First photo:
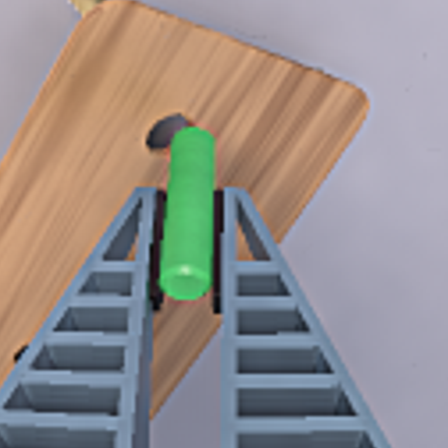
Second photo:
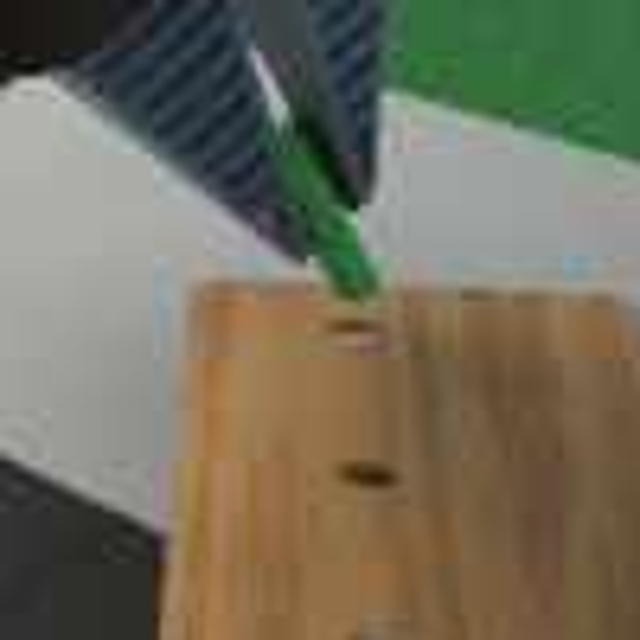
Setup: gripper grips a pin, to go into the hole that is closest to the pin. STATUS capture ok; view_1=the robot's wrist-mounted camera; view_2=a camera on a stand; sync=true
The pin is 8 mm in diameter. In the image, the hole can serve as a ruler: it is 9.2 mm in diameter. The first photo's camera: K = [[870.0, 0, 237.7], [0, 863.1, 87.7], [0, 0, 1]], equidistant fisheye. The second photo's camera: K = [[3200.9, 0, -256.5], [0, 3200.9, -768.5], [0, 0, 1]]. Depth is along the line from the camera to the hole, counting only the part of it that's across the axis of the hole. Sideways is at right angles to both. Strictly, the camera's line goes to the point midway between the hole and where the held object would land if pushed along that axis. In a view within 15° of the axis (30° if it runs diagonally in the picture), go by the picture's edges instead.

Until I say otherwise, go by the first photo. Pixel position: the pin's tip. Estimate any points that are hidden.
[193, 141]
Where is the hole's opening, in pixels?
[170, 136]
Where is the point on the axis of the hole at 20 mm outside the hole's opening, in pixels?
[223, 202]
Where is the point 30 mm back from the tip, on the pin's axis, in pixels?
[186, 262]
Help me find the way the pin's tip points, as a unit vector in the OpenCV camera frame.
[0.00, -0.58, 0.81]
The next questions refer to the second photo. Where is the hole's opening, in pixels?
[358, 328]
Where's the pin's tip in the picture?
[360, 289]
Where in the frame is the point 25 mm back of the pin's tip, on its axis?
[295, 173]
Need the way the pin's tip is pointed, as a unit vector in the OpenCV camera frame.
[0.48, 0.85, 0.22]
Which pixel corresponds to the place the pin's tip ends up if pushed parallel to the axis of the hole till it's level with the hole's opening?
[360, 322]
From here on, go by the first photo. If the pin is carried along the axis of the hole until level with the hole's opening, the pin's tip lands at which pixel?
[179, 124]
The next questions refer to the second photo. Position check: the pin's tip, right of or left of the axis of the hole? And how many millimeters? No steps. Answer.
right, 0.3 mm
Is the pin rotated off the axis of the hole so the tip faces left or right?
right
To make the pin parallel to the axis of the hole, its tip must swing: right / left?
left
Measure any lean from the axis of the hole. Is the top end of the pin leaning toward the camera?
Yes
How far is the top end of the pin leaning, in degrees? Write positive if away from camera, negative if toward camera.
-18°
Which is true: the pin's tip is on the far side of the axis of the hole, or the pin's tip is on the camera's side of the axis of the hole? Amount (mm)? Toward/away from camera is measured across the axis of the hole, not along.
far side, 3.0 mm
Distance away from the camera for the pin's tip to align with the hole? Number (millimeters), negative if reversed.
-3.0
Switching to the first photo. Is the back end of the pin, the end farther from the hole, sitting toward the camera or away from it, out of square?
Toward the camera
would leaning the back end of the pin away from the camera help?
yes
